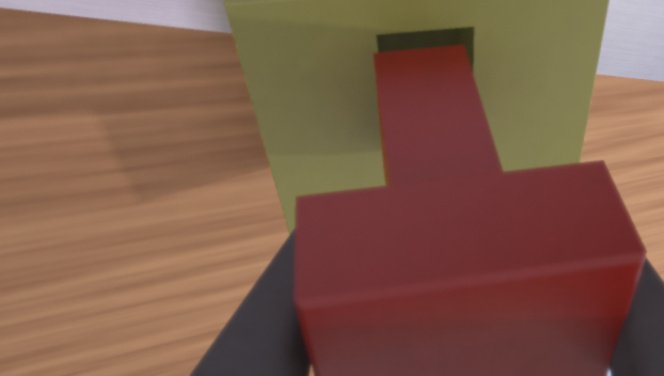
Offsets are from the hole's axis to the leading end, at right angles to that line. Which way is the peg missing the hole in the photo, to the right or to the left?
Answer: It's missing it to the left.

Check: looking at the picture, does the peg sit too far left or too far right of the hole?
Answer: Too far left

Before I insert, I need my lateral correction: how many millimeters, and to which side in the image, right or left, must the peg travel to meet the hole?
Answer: 2.4 mm, right

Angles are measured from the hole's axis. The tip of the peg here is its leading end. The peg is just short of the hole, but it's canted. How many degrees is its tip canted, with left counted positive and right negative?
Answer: +2°

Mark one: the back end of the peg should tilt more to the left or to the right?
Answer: left

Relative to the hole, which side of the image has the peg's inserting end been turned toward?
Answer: Left

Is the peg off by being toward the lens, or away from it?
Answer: Away from the lens, 1.1 mm.

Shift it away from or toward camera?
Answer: Toward

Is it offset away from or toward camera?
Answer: Away
